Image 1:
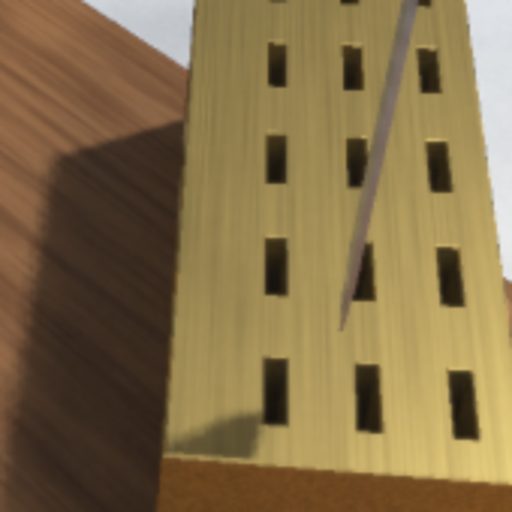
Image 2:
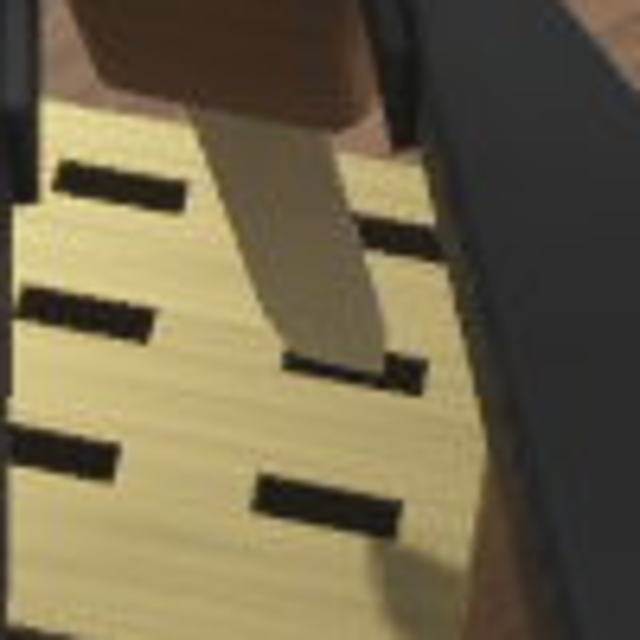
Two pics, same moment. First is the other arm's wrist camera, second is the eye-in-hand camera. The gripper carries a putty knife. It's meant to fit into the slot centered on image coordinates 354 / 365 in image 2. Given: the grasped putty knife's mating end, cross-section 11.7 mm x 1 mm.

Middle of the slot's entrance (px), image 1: [368, 396]
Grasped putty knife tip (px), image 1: [342, 313]
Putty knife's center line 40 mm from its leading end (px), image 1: [399, 47]
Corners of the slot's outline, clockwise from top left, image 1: [355, 362], [378, 363], [382, 432], [357, 430]
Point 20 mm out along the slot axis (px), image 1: [391, 295]
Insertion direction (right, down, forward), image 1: [0.06, 0.67, 0.74]
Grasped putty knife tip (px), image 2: [338, 363]
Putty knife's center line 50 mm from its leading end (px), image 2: [243, 81]
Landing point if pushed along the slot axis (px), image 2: [344, 427]
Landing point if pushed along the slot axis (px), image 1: [326, 394]
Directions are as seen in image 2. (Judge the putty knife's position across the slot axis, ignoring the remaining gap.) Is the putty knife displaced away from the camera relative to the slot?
No
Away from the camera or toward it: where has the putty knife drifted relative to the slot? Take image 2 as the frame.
Toward it
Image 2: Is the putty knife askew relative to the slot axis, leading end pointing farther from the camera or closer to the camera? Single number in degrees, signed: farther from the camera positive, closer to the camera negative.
-4
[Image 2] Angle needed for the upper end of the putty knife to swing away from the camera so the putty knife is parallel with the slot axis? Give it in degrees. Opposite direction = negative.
-4
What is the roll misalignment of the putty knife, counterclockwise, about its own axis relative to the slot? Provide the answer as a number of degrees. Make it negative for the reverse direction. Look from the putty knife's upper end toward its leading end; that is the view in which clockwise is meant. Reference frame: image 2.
-5
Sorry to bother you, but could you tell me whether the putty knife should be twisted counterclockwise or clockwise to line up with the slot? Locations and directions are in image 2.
Counterclockwise
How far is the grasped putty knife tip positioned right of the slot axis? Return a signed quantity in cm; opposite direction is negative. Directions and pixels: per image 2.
-0.15
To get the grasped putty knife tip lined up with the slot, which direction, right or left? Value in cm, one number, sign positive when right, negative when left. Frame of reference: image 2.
0.15
